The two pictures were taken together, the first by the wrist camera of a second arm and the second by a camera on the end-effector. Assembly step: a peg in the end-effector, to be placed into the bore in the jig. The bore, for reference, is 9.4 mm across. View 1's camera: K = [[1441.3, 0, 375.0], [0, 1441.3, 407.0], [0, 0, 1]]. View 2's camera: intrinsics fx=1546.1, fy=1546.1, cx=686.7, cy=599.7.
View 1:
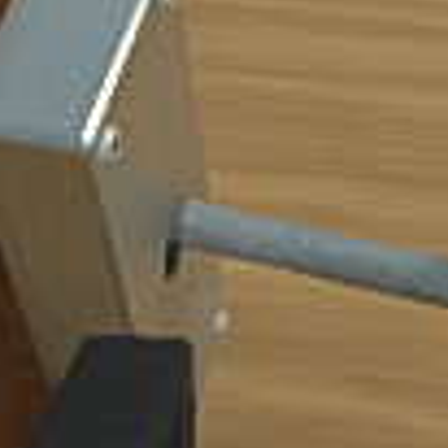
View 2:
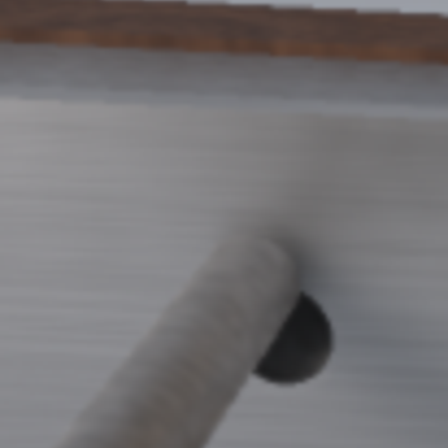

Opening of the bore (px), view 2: (279, 334)
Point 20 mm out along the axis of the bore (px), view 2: (217, 425)
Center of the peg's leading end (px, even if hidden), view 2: (255, 276)
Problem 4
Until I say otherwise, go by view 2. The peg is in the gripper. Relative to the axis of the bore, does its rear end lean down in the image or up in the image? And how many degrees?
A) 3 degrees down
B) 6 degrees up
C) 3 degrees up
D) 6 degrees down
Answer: A
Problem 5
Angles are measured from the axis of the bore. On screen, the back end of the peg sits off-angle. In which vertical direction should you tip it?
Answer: Up
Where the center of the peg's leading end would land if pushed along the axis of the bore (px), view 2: (256, 275)
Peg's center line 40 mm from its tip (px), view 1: (411, 274)
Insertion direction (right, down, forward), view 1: [-0.98, -0.20, 0.10]
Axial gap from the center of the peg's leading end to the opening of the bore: 0.3 mm
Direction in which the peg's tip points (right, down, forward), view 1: [-0.96, -0.24, 0.14]
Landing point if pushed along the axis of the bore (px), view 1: (181, 221)
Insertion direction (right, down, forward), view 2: [0.01, -0.50, 0.87]
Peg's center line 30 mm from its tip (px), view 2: (141, 434)
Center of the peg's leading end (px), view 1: (183, 222)
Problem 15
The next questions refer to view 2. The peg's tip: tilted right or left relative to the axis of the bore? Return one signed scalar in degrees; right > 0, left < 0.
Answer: 1
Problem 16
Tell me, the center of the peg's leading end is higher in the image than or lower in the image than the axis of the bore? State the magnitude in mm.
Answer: Higher, 5.4 mm
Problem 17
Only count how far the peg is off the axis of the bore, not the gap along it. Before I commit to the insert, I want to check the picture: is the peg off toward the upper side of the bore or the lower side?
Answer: It's off toward the upper side in the picture.
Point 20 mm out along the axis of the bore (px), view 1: (288, 274)
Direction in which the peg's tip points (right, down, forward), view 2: [0.03, -0.54, 0.84]
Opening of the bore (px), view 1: (173, 252)
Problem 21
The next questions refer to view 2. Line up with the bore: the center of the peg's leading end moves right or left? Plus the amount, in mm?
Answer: Right, 1.3 mm
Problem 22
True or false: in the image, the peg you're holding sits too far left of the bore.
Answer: True
